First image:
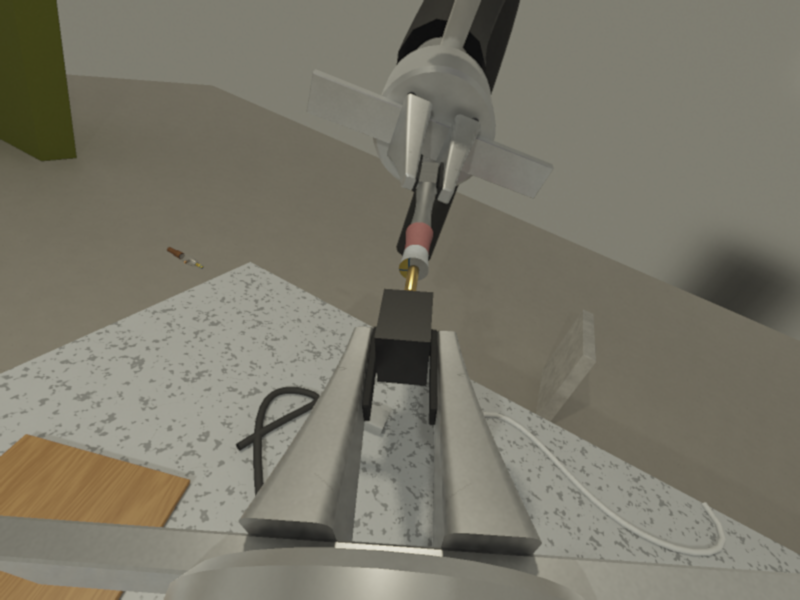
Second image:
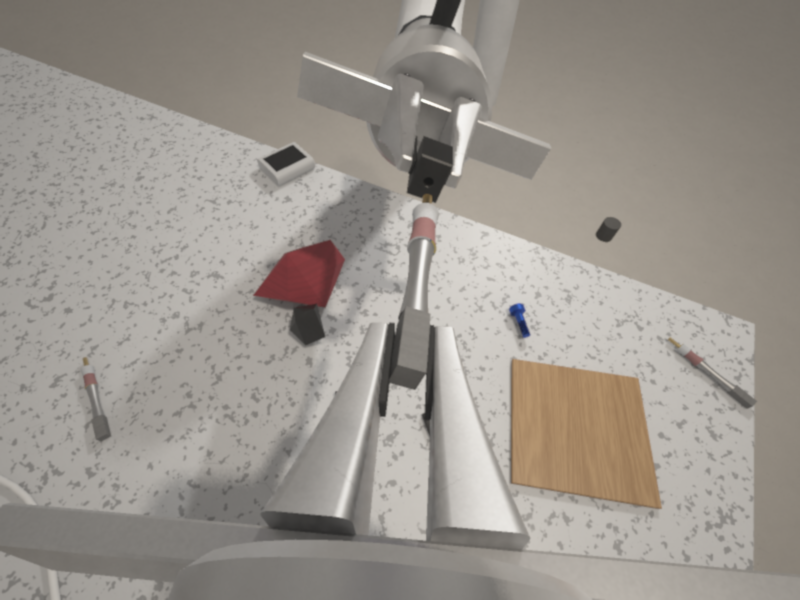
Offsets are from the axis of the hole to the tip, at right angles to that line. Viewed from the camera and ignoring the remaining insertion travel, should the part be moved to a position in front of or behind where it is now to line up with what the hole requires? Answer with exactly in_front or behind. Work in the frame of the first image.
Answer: in_front
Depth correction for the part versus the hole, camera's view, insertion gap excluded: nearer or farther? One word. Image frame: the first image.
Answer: nearer
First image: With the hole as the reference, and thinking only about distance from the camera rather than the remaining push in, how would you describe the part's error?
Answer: Further from the camera than the target
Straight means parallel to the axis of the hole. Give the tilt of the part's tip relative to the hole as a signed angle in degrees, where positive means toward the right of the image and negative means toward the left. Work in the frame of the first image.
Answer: -1.6°
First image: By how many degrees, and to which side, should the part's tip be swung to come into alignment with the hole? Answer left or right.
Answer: 1.6 degrees, right
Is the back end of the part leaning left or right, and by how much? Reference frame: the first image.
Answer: Right, 1.6°
